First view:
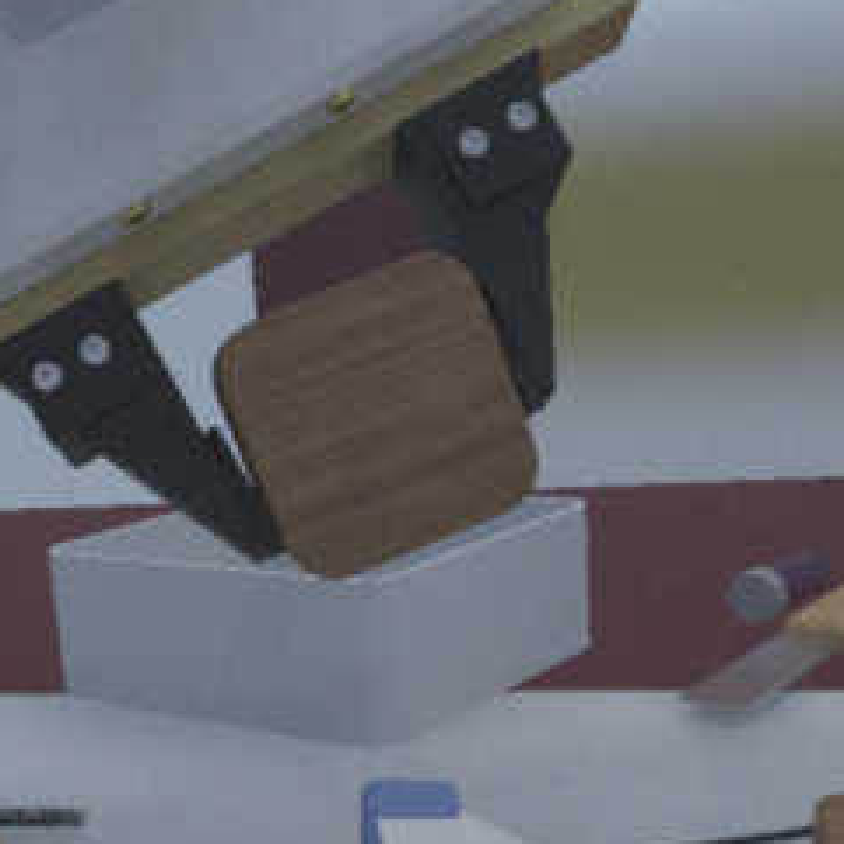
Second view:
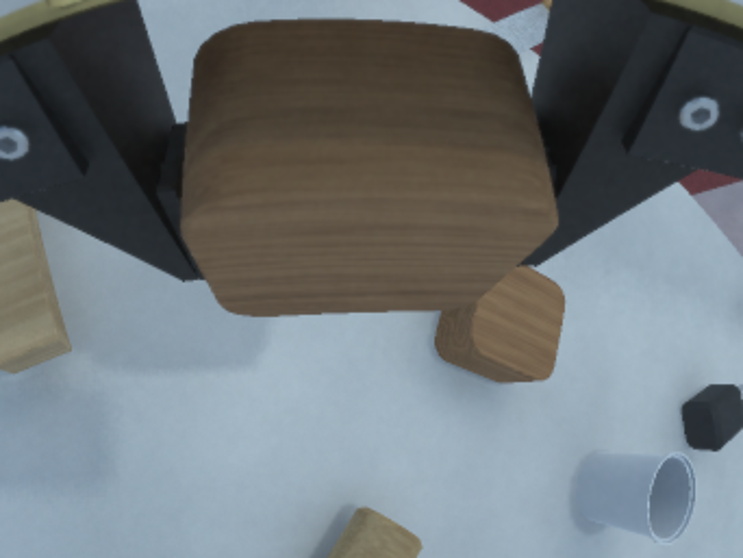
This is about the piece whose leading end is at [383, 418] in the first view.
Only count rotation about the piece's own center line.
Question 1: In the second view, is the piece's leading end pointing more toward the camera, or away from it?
Toward
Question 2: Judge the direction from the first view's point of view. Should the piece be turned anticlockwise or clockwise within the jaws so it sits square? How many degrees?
Anticlockwise, 6 degrees
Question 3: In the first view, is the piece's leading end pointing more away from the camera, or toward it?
Toward
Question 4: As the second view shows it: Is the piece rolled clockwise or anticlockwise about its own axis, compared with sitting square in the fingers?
Clockwise
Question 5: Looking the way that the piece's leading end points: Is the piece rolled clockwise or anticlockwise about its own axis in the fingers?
Anticlockwise
